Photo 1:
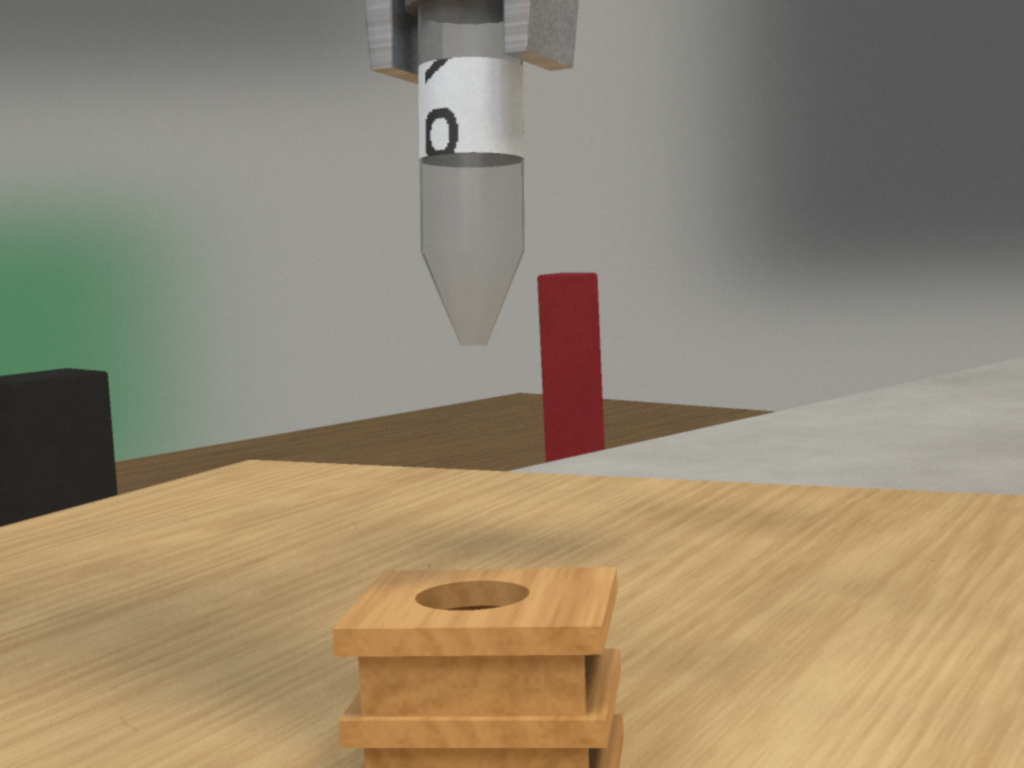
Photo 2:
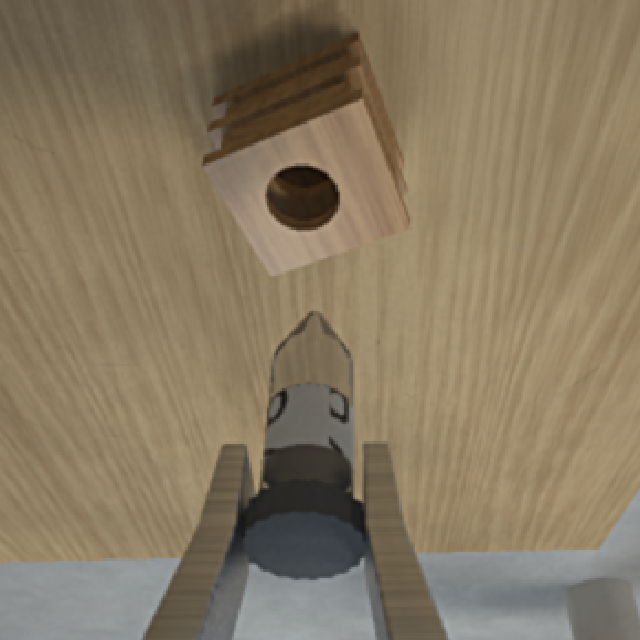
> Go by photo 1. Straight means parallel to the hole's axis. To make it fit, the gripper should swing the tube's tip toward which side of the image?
Right

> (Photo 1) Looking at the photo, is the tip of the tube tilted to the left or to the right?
To the left.

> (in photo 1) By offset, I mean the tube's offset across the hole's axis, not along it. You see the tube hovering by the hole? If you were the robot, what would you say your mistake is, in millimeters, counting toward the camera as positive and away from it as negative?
+3 mm

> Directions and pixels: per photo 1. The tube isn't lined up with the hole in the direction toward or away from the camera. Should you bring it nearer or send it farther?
Farther

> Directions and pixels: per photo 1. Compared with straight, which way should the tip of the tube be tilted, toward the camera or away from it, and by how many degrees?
Away from the camera, 5.8°

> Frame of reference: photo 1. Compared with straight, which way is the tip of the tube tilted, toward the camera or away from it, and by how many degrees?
Toward the camera, 5.8°

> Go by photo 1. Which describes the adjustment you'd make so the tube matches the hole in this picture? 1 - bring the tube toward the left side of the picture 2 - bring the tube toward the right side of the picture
1

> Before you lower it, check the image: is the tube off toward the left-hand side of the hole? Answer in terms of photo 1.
No

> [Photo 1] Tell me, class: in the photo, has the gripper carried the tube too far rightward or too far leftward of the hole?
It has carried it too far rightward.
